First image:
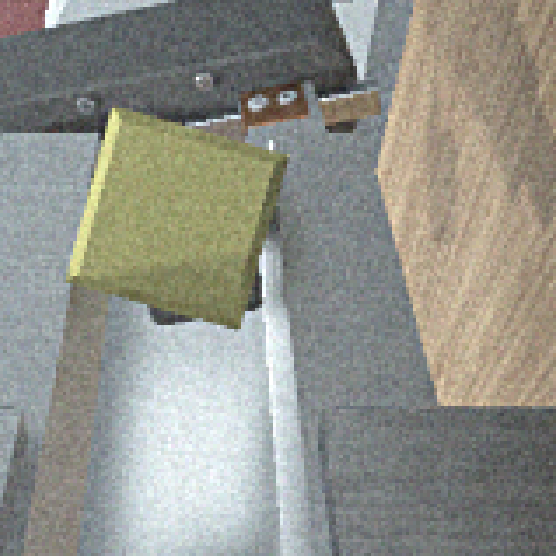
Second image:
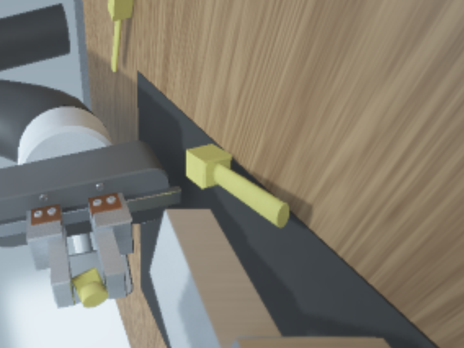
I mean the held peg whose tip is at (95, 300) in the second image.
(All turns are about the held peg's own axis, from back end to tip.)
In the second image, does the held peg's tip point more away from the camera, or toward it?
toward

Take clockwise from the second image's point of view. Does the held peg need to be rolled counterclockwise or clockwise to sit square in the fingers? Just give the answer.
clockwise
